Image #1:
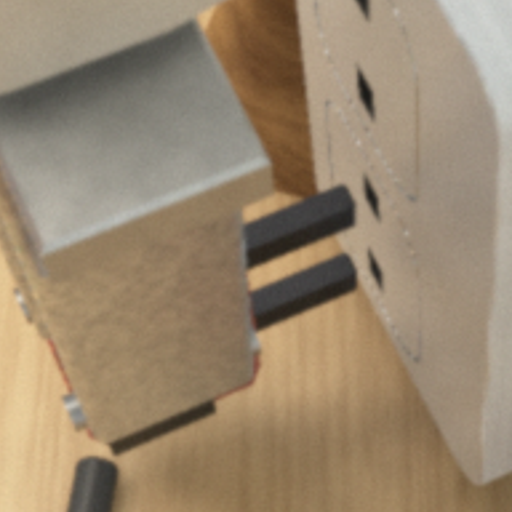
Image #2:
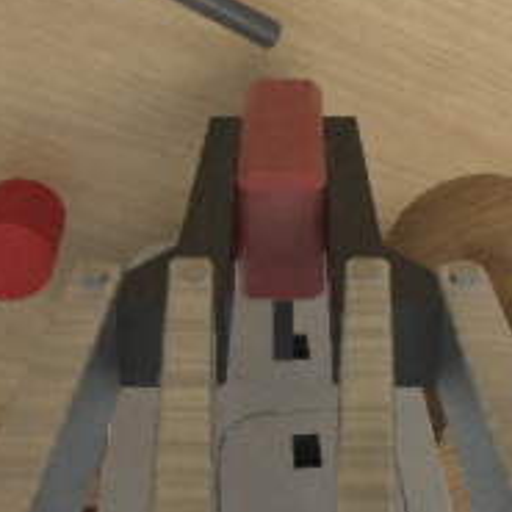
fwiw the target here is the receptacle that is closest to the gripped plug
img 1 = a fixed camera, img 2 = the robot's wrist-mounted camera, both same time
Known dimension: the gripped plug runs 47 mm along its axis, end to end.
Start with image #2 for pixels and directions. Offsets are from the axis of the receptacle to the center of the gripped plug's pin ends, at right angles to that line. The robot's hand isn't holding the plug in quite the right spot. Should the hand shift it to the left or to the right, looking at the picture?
It should shift it to the right.

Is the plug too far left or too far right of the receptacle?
left

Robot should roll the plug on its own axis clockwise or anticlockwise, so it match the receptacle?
anticlockwise

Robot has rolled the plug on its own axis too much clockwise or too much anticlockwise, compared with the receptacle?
clockwise

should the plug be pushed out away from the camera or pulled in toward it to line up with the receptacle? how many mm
pushed out away from the camera, 6.3 mm

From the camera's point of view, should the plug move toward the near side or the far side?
Toward the far side.
